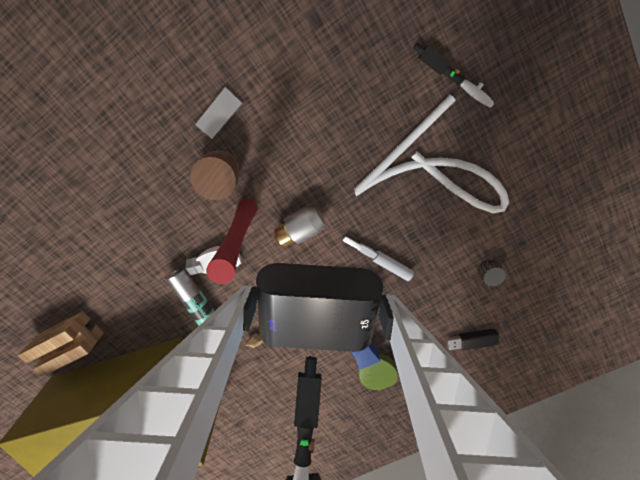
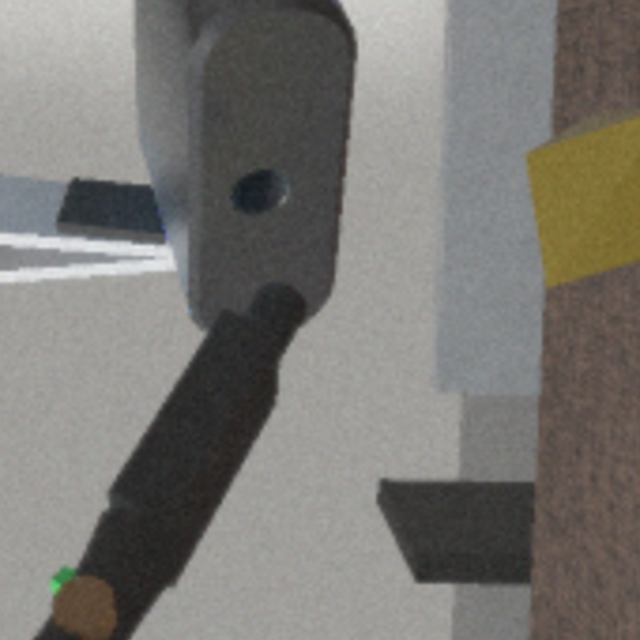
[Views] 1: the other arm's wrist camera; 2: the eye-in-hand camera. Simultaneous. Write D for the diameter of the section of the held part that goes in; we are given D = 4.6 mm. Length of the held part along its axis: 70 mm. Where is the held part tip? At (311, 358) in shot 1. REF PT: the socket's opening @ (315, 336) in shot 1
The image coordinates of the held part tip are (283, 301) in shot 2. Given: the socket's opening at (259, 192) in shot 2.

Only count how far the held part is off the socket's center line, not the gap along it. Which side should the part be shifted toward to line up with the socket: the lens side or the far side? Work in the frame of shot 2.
the lens side

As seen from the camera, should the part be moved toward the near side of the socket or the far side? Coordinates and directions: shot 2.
near

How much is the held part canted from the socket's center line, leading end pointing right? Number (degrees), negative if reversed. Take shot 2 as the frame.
37

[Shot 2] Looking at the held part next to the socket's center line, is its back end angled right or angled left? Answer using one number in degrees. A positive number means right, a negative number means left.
-37
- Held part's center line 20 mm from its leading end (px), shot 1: (307, 408)
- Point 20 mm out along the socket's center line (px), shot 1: (313, 366)
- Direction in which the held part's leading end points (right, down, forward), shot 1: [0.08, -1.00, -0.02]
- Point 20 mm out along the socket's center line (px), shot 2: (320, 353)
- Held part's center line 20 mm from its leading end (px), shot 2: (178, 477)
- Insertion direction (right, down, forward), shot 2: [-0.23, -0.65, 0.73]
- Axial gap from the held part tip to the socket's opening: 13 mm
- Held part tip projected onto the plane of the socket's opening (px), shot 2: (247, 203)
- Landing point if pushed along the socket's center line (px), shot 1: (312, 338)
